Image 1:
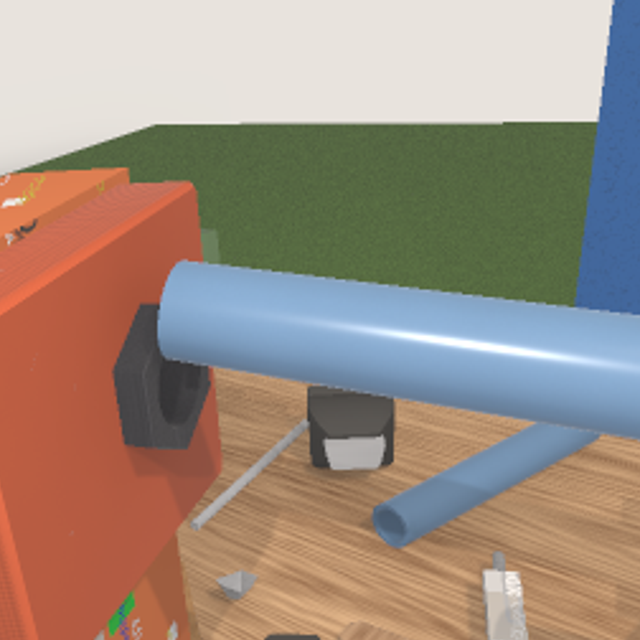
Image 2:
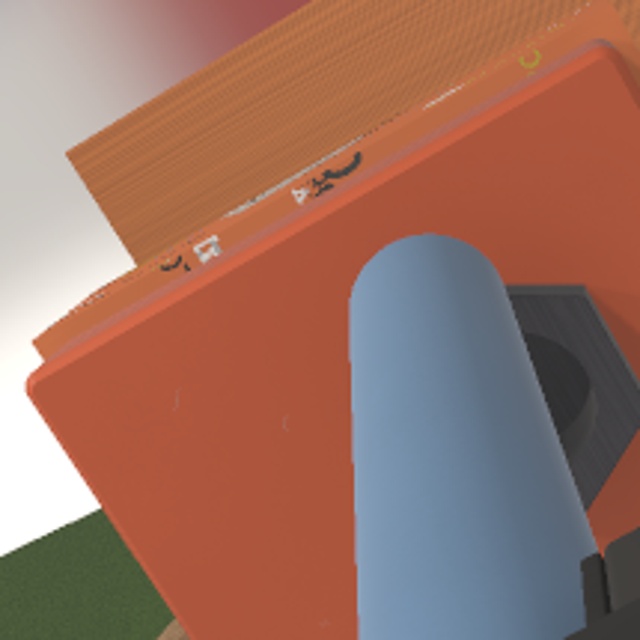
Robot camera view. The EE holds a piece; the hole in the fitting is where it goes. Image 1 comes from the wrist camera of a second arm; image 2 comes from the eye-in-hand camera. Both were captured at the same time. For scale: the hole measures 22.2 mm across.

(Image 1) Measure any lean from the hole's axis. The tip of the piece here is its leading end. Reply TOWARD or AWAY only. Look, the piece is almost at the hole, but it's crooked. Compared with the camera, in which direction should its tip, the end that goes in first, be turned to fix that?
AWAY

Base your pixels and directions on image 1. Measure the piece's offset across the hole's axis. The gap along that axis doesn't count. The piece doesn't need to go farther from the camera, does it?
Yes, it does.

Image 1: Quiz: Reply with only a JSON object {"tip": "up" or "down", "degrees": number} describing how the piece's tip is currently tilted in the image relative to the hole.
{"tip": "up", "degrees": 5}

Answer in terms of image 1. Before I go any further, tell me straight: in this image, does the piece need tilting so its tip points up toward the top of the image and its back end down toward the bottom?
No
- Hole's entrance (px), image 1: [180, 380]
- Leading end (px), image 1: [176, 310]
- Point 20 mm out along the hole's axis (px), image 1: [262, 387]
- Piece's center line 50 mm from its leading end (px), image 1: [418, 345]
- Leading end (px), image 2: [428, 310]
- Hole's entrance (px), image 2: [516, 409]
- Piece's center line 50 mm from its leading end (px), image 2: [455, 452]
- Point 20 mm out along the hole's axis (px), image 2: [514, 454]
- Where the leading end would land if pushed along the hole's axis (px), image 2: [430, 306]
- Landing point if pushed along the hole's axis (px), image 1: [165, 310]

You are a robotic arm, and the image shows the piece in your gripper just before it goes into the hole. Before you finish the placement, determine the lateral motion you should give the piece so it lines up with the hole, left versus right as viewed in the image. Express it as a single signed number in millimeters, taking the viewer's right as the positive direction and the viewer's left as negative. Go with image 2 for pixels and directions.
+11.7 mm

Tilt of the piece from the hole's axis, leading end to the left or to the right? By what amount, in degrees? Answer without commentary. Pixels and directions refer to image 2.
Left, 7°

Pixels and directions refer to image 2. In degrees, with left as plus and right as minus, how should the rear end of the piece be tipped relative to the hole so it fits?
+7°

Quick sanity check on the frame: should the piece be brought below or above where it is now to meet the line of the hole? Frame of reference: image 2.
Below

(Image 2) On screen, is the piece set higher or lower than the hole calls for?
higher
